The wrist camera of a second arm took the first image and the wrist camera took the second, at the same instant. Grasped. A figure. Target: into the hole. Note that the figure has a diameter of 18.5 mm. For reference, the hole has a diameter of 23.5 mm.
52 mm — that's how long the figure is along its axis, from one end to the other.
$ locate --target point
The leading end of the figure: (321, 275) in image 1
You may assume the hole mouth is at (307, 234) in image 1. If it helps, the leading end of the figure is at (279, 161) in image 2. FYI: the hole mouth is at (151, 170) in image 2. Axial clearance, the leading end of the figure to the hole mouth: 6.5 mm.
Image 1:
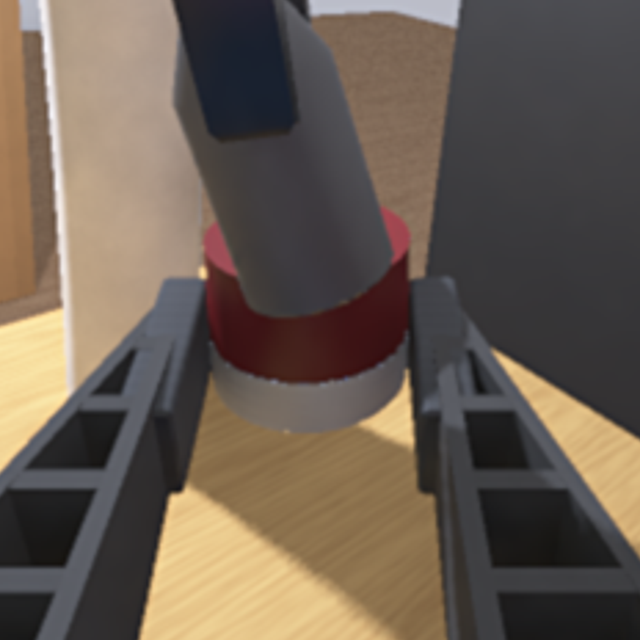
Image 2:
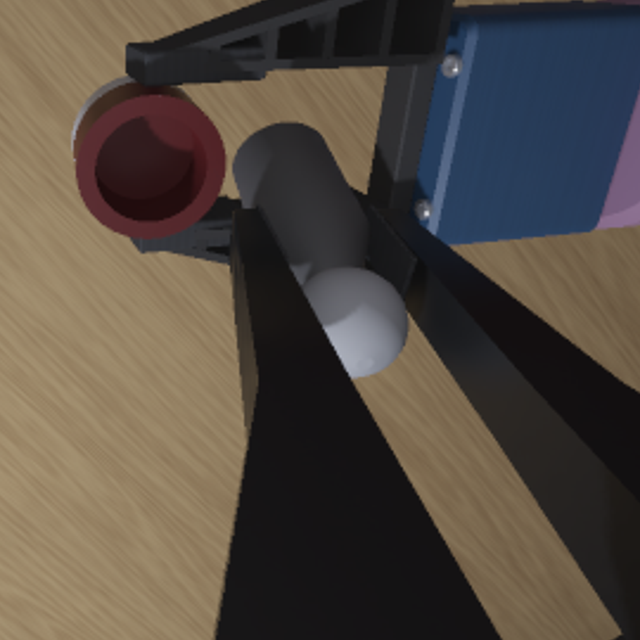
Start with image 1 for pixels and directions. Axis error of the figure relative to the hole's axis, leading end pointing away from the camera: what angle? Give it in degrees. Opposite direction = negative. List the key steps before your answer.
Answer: If it were straight, the figure would be seen about 61° from end-on
It's seen about 65° from end-on
Its rear end leans 65 - 61 = 4° further from the camera, so its leading end points nearer to the camera
Answer: -4
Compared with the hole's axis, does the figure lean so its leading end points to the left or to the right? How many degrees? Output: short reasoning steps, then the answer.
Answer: Leading end at (321, 275)
10 mm back along its center line: (295, 201)
If it were straight, that would be at (319, 198)
The difference has a component of 24.4 px to the left
At about 8.65 px/mm, that's 24.4 / 8.65 = 2.8 mm
Its rear end leans asin(2.8 / 10) = 16° that way, so its leading end points to the right
Answer: 16° right
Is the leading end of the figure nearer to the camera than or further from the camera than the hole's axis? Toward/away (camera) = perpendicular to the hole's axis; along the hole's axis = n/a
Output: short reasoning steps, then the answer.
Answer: Image 1: leading end at (321, 275), hole at (307, 234)
Image 2: leading end at (279, 161), hole at (151, 170)
Let g be the gap along the axis, d the offset away from image 1's camera, and s the offset to the right in image 1
s ≈ 1.7 mm
In image 1 it looks -5.0 mm out along the axis: 0.9 g + 0.44 d = -5.0
In image 2 it looks 23.5 mm across the axis (right is positive): -0.93 d + 0.37 s = 23.5
Solving: g = 6.5 mm, d = -24.6 mm
Answer: Nearer
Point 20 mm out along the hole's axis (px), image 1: (304, 109)
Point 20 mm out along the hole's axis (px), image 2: (166, 203)
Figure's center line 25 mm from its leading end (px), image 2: (313, 241)
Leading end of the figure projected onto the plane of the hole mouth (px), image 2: (269, 151)
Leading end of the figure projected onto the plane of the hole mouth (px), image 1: (321, 322)
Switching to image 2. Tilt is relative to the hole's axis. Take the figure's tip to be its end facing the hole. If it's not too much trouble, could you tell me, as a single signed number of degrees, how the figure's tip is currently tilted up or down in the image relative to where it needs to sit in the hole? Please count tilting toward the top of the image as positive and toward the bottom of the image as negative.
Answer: +17°
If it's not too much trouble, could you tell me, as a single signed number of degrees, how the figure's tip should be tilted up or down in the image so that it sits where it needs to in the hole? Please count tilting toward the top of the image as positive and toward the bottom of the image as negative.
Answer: -17°
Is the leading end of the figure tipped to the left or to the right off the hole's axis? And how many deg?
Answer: 1° right
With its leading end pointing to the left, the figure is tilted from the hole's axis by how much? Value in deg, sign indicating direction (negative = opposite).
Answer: -1
